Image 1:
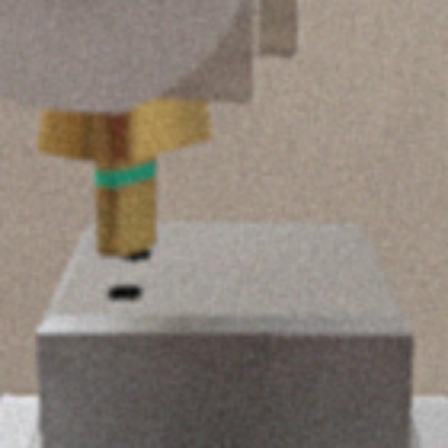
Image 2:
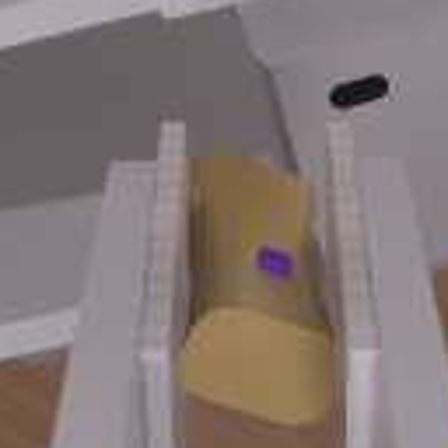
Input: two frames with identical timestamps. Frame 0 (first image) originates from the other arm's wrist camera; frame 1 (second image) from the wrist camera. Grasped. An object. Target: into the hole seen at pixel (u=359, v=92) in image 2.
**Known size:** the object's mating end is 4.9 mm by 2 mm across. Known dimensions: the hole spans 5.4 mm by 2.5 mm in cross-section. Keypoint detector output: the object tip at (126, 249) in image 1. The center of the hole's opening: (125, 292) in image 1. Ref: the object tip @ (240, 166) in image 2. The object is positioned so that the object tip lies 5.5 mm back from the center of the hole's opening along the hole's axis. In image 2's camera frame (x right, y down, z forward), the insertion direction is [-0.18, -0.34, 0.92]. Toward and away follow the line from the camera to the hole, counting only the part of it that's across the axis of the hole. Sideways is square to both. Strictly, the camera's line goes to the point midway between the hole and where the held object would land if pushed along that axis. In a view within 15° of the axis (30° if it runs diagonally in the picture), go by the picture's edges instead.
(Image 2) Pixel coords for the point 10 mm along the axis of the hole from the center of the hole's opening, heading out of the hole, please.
(383, 138)
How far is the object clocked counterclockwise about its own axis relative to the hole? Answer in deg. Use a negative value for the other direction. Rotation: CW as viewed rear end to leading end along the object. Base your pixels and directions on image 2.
-37
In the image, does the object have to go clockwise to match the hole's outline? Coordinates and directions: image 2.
No.
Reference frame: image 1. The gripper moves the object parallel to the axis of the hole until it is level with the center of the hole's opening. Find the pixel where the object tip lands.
(127, 333)
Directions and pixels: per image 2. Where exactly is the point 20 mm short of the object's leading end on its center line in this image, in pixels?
(254, 286)
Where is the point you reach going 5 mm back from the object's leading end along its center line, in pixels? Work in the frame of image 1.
(126, 173)
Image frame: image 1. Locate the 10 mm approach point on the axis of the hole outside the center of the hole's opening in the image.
(124, 154)
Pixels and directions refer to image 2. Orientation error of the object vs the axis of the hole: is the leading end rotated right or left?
right
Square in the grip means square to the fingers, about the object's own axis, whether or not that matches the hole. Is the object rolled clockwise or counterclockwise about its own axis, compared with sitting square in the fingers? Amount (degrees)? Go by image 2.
23° clockwise
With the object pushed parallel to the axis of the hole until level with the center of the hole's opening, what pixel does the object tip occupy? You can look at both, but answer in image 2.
(231, 139)
